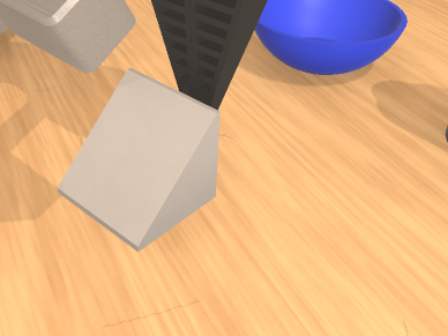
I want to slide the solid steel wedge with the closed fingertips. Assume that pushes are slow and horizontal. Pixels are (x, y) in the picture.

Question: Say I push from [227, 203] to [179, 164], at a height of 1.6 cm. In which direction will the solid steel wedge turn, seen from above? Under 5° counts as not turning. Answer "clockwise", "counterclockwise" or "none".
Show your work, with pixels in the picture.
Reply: In the picture, it goes mostly left.
The center of mass is at [146, 160].
The push's line passes above the center of mass.
Pushing left, above the center of mass, turns it counterclockwise.
Answer: counterclockwise
